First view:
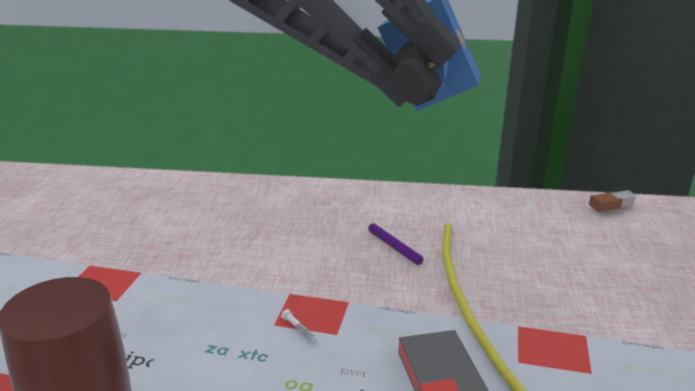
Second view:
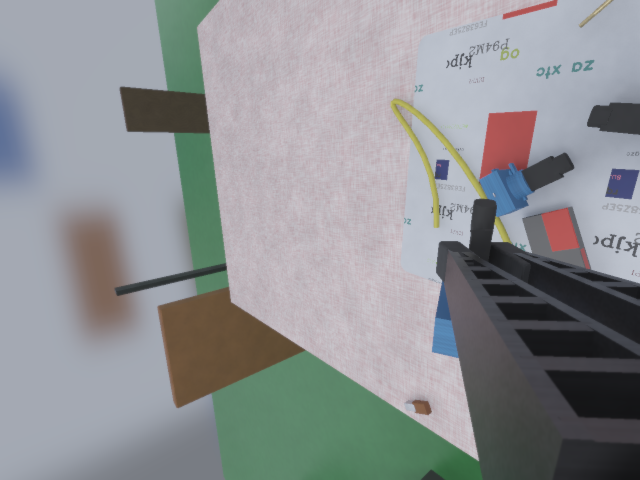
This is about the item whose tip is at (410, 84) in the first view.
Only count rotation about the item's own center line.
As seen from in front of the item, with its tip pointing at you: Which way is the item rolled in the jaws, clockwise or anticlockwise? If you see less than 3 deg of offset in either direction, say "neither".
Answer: clockwise
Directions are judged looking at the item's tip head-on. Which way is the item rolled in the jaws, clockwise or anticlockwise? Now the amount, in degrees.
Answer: 21 deg clockwise
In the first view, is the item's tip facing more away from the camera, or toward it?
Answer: toward
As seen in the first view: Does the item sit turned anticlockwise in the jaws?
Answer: no
